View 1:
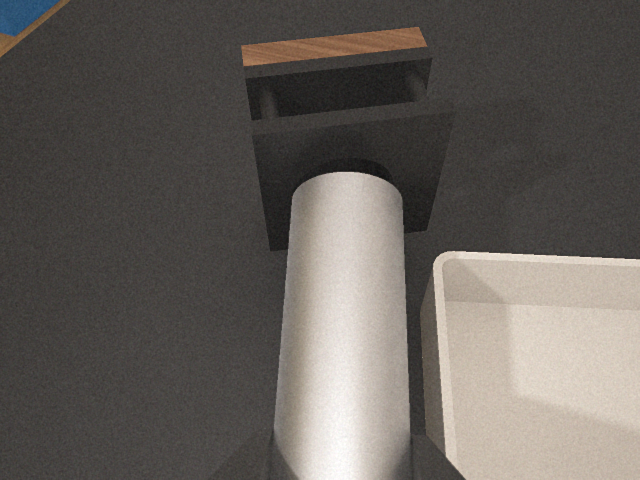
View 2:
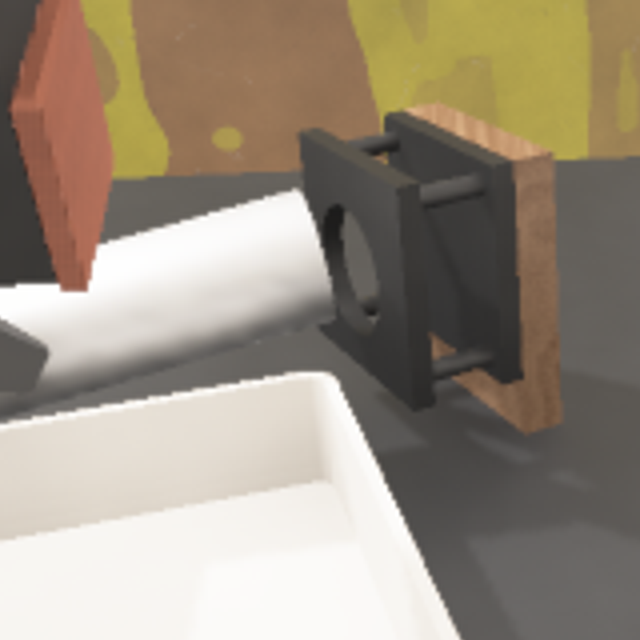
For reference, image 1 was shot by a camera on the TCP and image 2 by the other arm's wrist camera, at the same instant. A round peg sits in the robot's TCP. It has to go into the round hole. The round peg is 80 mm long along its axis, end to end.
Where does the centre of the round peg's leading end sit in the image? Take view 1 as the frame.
(346, 203)

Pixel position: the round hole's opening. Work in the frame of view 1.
(342, 195)

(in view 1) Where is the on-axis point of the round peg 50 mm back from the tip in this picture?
(342, 388)

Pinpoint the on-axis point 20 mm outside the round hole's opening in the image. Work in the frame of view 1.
(355, 251)

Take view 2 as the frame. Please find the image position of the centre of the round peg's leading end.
(315, 255)

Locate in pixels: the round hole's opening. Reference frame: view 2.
(349, 270)

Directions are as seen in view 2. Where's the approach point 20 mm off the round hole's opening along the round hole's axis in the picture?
(267, 290)

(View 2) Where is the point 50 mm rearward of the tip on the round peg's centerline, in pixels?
(95, 319)

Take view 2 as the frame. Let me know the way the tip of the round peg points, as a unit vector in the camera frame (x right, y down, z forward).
[0.95, -0.28, 0.15]

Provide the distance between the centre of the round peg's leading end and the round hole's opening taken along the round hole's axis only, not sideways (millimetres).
7.7 mm

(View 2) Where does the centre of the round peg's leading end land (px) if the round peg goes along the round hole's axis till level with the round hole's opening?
(346, 247)

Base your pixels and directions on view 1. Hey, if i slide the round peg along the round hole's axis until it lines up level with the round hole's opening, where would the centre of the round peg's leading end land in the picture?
(342, 182)

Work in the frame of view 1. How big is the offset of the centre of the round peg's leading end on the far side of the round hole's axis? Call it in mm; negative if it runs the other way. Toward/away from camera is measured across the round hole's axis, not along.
-5.3

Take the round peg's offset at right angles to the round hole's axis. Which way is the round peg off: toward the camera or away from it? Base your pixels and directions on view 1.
Toward the camera, 5.3 mm.

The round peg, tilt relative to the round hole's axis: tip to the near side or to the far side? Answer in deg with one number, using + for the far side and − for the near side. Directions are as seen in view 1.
-5

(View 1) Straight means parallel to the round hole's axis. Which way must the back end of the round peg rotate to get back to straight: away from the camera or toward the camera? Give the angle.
Toward the camera, 5°

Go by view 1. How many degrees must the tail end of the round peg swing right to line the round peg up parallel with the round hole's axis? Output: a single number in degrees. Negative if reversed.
+12

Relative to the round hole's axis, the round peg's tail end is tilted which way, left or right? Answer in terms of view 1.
left

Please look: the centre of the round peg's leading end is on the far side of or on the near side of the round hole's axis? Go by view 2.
near side
